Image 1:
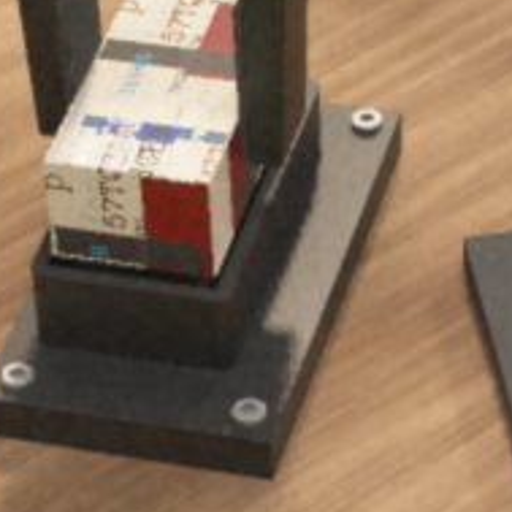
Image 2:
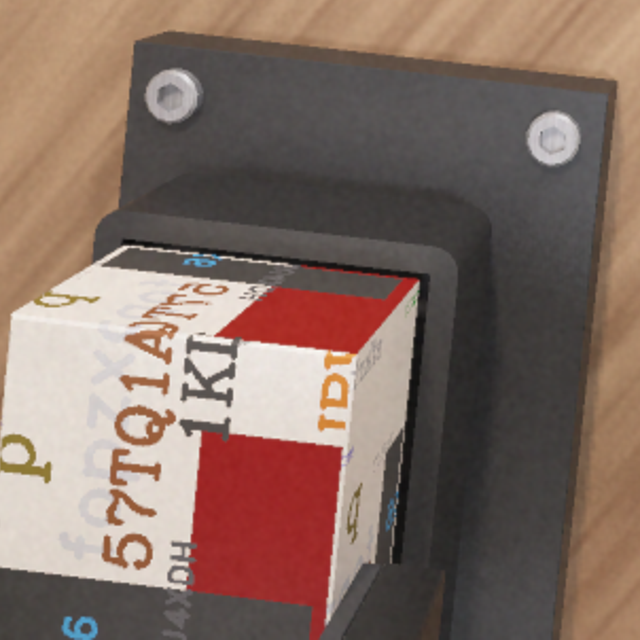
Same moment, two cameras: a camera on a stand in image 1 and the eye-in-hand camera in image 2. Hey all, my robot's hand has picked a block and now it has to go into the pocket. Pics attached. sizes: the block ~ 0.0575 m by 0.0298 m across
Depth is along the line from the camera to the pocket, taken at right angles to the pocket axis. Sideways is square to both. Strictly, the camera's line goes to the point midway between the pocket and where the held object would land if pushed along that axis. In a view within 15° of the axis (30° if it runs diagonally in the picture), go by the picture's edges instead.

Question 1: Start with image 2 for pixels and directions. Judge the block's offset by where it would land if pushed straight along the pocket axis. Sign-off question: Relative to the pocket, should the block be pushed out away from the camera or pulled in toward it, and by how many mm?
Out away from the camera, 0.7 mm
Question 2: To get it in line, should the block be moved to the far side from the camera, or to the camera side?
To the far side from the camera, 0.7 mm.
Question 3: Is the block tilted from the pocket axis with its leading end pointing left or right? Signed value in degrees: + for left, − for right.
-0.1
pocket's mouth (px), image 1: (178, 173)
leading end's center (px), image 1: (179, 166)
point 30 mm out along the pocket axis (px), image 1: (168, 38)
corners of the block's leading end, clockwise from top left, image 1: (146, 61), (300, 80), (215, 278), (53, 255)
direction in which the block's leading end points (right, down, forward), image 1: [0.08, 0.67, 0.74]
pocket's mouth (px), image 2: (246, 545)
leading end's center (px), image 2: (244, 544)
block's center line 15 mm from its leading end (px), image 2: (180, 628)
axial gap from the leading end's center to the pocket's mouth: 1.1 mm
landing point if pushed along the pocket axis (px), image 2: (249, 539)
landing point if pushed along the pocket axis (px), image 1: (180, 171)
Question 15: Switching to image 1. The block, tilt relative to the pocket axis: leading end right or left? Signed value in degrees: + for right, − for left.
+0.1
